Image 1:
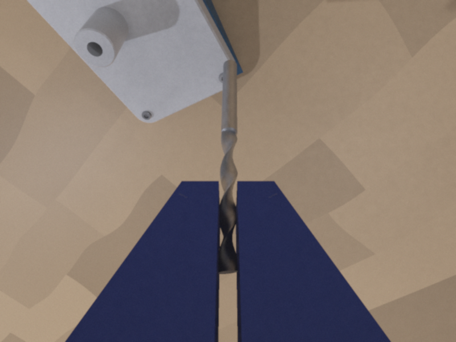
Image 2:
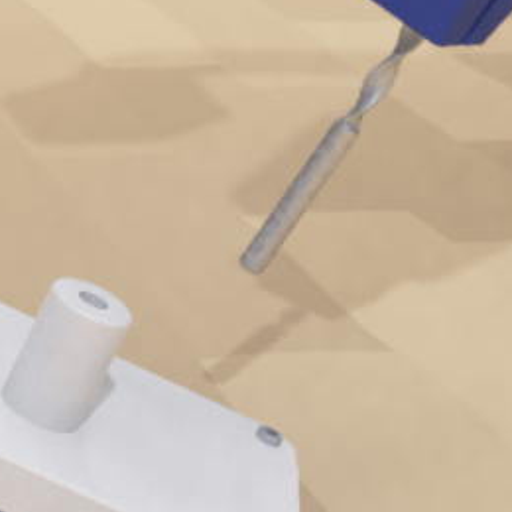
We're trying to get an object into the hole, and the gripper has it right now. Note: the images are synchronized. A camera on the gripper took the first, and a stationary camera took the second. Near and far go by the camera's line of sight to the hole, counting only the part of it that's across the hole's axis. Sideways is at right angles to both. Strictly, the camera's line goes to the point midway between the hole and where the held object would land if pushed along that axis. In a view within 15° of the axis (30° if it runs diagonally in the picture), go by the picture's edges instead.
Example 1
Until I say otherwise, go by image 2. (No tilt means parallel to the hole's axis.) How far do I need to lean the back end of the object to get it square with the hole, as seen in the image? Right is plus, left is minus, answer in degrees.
-7°
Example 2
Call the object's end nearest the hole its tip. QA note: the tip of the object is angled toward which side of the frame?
Left
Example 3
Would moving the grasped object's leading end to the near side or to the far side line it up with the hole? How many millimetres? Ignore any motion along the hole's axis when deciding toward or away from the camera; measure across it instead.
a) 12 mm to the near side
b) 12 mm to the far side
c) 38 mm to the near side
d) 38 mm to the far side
c
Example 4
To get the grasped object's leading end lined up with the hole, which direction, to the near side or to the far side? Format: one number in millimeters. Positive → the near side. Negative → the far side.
38
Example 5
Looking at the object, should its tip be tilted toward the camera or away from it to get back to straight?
toward
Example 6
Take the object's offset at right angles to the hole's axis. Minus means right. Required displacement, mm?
19 mm
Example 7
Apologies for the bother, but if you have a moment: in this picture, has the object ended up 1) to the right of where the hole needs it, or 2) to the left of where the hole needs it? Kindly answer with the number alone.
1
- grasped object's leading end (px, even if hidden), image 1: [230, 64]
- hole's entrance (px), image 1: [94, 49]
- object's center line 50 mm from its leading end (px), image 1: [228, 205]
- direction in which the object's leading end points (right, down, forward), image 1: [0.01, -0.83, 0.56]
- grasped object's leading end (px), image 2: [249, 267]
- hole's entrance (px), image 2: [93, 300]
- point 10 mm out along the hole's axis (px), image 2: [123, 240]
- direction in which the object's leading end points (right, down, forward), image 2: [-0.54, 0.81, 0.22]
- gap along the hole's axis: 3 mm
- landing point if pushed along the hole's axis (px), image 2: [242, 282]
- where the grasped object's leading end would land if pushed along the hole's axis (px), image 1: [230, 60]
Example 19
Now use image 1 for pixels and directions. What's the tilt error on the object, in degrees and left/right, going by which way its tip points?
3° left
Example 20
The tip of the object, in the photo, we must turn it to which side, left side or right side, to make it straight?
right
